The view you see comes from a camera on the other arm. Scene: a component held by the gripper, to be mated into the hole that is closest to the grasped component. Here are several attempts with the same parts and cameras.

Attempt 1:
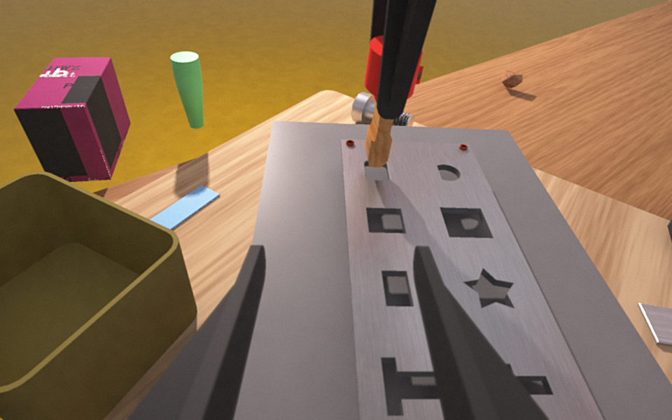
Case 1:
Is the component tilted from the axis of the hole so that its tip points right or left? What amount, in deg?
left, 2°
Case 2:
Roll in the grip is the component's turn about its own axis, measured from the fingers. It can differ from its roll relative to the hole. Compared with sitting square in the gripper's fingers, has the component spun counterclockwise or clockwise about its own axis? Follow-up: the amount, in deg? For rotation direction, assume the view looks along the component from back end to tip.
0°
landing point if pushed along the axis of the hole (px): (373, 169)

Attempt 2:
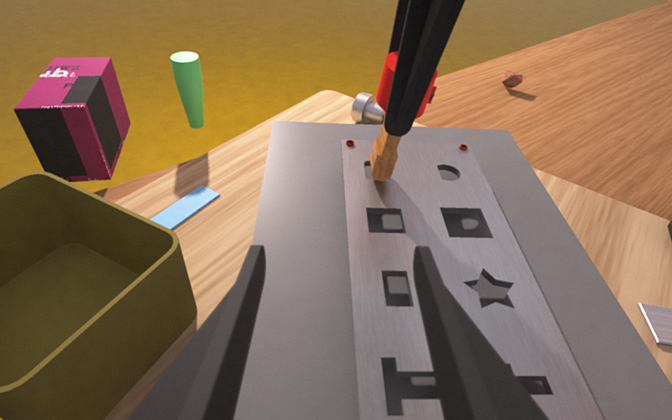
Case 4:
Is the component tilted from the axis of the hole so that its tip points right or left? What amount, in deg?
left, 6°
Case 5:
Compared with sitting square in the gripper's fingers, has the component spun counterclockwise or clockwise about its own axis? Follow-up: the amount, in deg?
counterclockwise, 4°
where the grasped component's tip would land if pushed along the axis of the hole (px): (377, 175)

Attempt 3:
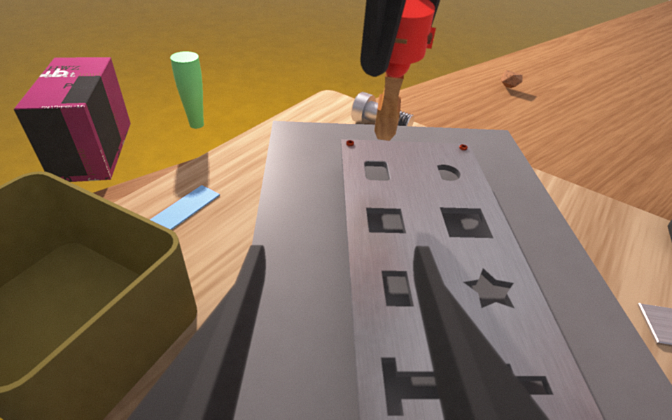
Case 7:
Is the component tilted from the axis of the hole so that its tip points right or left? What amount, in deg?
0°
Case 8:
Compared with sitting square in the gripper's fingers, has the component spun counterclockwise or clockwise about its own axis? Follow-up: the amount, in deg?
counterclockwise, 29°
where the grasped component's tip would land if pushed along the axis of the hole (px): (378, 173)

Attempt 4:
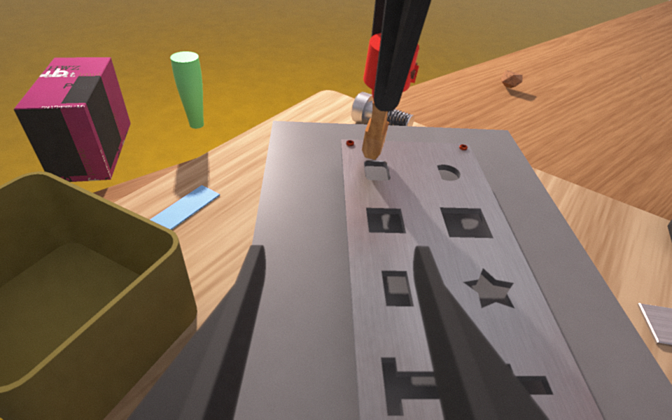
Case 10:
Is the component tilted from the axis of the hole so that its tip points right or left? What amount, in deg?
left, 3°
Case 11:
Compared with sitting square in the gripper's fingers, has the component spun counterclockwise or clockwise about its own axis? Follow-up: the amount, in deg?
clockwise, 16°
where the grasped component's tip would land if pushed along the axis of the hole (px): (370, 158)

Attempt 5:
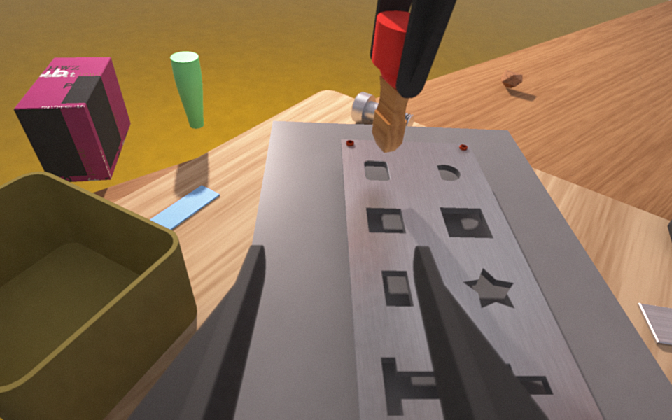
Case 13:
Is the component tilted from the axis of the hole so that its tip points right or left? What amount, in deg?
0°
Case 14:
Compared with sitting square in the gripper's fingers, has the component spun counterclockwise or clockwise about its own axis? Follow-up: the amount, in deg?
counterclockwise, 6°
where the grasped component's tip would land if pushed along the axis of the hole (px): (381, 173)

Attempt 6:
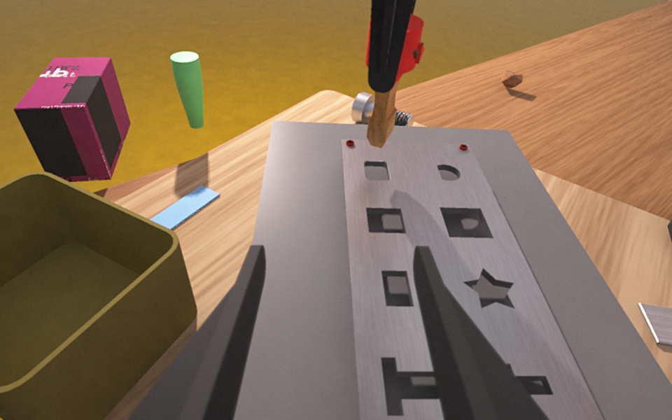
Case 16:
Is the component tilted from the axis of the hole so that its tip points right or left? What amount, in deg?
0°
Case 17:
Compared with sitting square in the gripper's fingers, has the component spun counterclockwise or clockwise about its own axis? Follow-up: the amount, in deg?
clockwise, 10°
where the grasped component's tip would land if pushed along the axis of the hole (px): (375, 164)

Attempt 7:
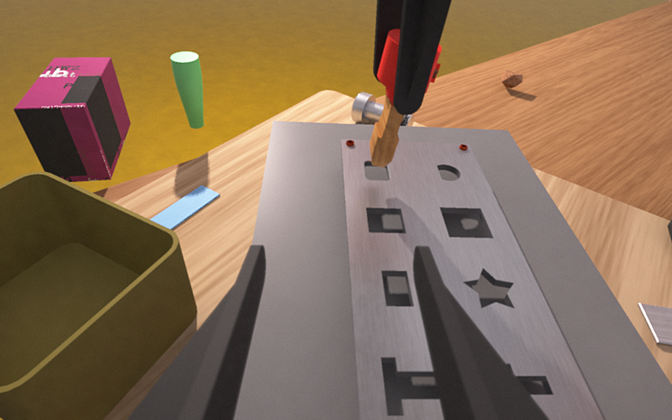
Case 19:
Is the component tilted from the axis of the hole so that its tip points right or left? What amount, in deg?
left, 7°
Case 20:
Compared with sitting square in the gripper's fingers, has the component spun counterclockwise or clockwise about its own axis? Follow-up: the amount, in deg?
clockwise, 11°
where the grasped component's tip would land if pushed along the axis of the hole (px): (375, 178)

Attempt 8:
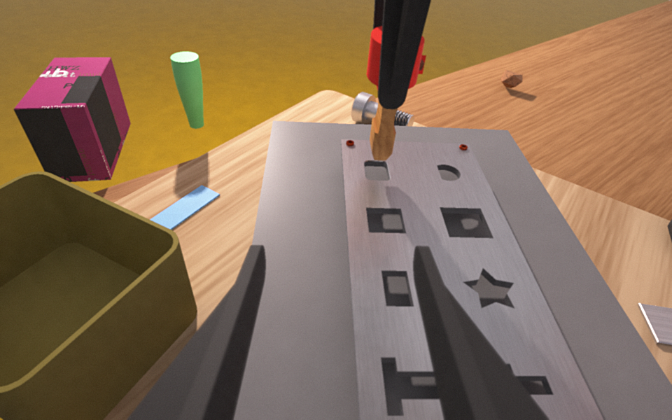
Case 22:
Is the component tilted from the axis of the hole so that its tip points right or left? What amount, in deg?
0°
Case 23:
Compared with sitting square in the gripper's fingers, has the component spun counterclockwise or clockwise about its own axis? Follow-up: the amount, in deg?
0°
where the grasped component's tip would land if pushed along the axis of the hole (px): (376, 170)
